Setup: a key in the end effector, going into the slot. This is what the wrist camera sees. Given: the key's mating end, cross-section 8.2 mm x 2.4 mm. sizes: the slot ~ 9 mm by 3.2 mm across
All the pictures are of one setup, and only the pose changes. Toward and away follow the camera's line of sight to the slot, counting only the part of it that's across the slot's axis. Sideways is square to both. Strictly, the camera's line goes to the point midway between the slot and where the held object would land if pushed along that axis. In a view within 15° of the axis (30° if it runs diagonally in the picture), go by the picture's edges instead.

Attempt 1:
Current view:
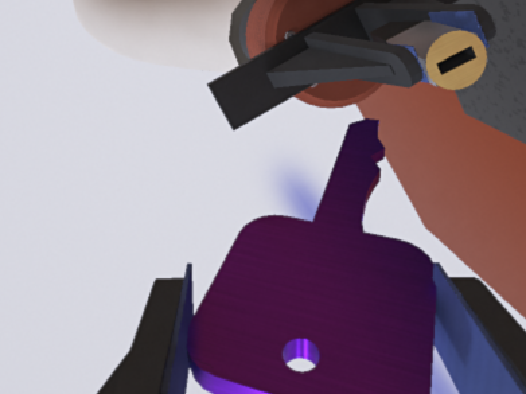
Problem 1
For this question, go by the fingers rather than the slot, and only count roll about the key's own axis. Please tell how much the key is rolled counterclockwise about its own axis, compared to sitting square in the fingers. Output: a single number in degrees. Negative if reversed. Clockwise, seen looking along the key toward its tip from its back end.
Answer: 3

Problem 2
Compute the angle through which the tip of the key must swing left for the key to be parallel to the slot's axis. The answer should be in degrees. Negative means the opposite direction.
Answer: 20

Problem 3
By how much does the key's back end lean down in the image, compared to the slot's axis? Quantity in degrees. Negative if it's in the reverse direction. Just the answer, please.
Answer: 13

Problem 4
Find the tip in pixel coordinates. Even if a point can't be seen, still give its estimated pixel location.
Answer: (372, 124)

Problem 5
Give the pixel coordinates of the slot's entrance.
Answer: (456, 60)

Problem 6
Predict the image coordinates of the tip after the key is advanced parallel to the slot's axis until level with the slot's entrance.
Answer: (350, 97)

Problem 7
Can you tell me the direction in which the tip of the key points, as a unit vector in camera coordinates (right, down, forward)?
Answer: [0.35, -0.44, 0.83]

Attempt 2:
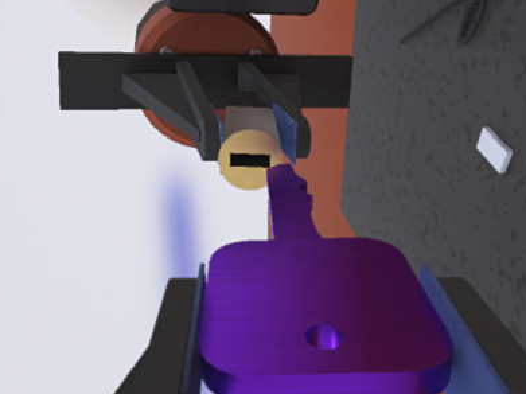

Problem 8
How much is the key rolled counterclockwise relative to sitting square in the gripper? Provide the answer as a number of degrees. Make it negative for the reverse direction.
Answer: 2

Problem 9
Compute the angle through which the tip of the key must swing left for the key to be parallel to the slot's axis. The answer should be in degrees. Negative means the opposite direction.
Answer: 0

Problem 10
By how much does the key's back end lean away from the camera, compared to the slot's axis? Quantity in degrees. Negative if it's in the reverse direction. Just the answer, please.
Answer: 0

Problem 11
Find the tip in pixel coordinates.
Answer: (285, 169)

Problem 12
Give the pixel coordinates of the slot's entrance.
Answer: (250, 160)

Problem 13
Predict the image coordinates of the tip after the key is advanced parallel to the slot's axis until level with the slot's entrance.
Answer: (283, 160)

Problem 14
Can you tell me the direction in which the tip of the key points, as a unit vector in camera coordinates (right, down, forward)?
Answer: [0.01, -0.22, 0.98]

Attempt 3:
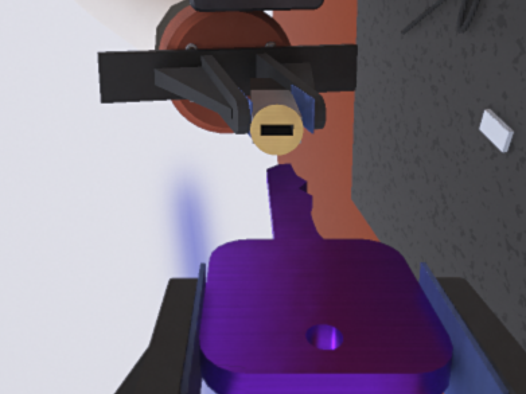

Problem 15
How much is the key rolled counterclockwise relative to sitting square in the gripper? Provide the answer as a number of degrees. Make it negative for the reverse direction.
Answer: 0

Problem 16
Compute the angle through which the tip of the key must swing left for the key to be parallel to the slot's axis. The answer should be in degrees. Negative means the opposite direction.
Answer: 0

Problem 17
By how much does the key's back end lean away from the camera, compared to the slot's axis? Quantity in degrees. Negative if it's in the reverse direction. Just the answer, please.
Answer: 0

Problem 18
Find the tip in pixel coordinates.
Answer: (285, 169)

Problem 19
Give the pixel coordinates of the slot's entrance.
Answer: (276, 130)

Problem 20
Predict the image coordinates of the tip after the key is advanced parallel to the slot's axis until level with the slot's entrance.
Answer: (276, 130)

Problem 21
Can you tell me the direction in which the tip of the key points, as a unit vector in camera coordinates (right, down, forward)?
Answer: [0.01, -0.22, 0.98]

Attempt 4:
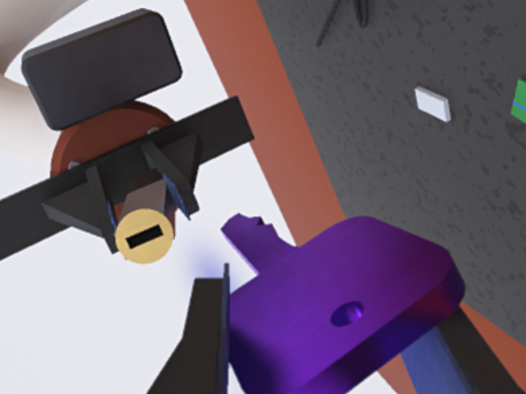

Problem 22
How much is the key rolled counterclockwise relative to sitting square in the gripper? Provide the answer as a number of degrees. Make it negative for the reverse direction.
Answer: 29

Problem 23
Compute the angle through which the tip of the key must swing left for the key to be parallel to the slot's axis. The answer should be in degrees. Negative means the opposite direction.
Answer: -7

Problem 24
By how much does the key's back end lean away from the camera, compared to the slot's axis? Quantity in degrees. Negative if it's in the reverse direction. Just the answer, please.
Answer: -7

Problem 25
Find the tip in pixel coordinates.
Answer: (236, 220)

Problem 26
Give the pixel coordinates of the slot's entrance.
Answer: (144, 236)

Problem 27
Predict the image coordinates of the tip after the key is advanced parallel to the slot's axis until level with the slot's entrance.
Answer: (227, 192)

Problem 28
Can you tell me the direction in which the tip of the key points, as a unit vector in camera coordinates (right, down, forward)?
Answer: [-0.24, 0.03, 0.97]

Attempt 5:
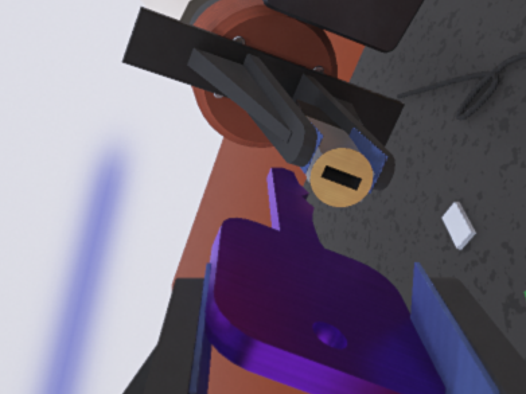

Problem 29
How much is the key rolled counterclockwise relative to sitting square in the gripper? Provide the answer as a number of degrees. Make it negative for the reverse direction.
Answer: -22

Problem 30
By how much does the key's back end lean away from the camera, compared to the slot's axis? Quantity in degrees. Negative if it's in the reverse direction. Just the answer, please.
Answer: -1

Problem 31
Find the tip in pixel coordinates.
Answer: (286, 174)

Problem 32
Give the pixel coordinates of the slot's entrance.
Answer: (341, 177)

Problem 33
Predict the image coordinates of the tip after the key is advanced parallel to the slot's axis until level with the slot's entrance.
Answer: (284, 164)

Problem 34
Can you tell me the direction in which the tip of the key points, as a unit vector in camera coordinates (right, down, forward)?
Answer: [0.01, -0.19, 0.98]

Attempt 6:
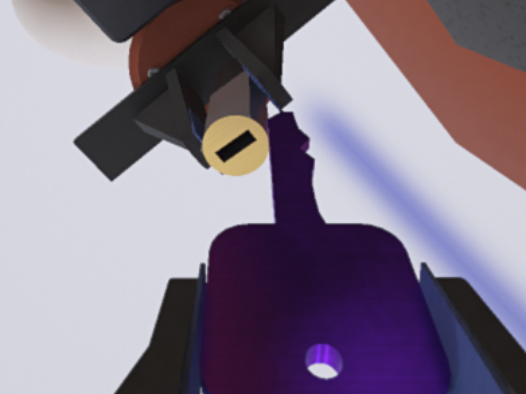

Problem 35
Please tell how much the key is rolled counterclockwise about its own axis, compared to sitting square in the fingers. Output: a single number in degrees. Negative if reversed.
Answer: 0

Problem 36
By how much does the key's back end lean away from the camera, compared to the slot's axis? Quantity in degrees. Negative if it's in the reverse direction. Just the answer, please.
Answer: 8

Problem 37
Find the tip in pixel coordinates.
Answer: (286, 116)

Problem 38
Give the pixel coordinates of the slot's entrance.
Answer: (235, 146)

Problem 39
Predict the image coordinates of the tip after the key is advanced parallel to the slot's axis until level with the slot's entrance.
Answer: (286, 113)

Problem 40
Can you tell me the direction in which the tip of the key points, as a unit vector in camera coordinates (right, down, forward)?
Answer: [0.01, -0.47, 0.88]

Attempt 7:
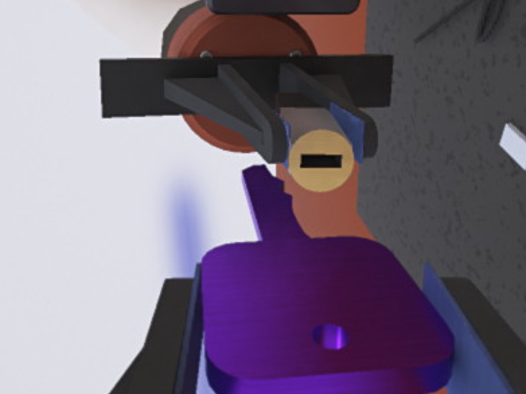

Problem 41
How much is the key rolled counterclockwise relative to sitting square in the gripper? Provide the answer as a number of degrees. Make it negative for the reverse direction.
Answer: 0

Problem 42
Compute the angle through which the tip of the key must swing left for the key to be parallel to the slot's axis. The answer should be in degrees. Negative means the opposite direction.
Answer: -6

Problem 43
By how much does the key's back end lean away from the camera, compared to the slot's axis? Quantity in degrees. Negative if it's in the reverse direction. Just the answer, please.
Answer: 2

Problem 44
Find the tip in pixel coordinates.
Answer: (259, 169)

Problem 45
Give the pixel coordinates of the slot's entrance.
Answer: (321, 161)

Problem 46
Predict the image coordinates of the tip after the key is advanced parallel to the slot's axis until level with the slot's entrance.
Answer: (258, 165)

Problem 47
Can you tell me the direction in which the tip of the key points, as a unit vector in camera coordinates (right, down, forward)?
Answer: [-0.11, -0.21, 0.97]

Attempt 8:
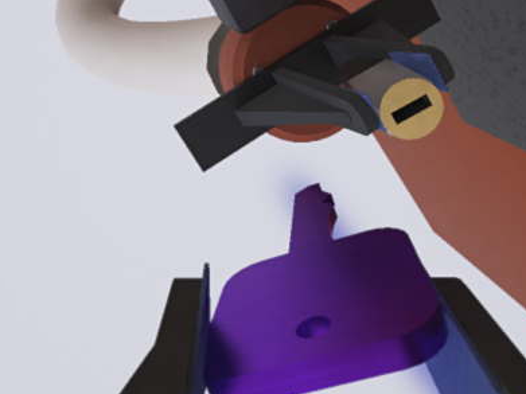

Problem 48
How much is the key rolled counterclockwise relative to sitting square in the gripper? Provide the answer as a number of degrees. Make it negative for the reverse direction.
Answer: 20

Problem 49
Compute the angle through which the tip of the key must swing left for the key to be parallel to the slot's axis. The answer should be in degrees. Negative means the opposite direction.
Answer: 7

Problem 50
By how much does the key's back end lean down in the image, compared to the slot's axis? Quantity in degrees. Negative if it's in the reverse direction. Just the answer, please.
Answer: -6

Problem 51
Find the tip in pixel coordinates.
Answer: (315, 189)

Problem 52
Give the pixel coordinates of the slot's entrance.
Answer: (411, 109)

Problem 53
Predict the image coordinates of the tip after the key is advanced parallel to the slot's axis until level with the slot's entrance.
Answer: (309, 173)

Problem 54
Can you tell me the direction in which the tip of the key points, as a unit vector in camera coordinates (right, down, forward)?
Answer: [0.13, -0.12, 0.98]
